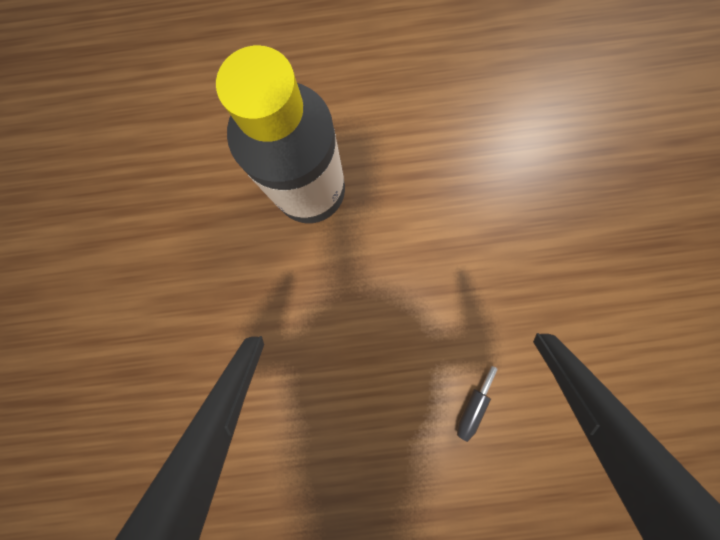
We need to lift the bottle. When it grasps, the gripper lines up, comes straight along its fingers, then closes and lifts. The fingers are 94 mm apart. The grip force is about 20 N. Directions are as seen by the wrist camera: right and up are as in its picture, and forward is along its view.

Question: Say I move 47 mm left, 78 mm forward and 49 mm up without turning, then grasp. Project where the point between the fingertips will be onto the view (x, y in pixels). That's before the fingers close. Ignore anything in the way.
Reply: (303, 228)

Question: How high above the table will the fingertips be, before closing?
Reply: 21 mm

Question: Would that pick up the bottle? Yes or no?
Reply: No

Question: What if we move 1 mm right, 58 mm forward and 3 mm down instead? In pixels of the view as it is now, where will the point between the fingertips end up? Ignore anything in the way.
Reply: (385, 319)

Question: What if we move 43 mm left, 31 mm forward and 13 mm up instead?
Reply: (294, 294)

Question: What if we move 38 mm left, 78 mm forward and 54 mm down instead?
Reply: (318, 399)

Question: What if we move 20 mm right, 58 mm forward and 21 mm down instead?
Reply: (420, 352)

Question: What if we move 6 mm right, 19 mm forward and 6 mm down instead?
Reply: (405, 342)

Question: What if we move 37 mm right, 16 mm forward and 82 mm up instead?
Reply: (485, 124)

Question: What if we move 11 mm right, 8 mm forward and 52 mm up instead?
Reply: (425, 196)

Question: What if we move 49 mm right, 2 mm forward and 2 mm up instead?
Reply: (534, 331)
